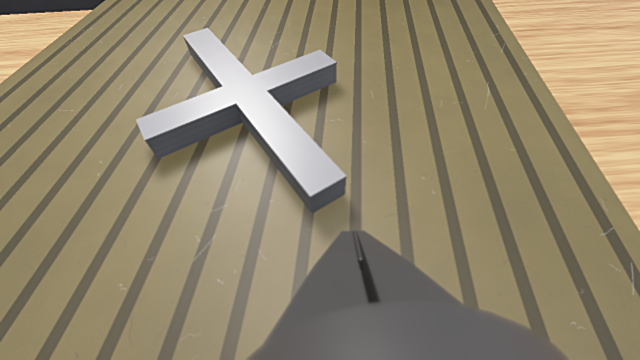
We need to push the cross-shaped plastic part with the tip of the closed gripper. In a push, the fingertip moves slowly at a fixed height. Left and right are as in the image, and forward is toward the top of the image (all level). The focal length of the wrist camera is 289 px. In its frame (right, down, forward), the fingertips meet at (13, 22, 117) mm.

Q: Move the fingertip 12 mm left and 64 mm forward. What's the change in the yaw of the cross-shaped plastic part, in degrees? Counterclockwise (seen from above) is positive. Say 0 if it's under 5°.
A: 13

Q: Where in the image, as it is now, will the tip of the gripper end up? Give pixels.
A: (321, 127)

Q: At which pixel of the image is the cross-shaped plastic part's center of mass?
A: (247, 98)

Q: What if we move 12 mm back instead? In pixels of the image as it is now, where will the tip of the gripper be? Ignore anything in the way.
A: (355, 263)
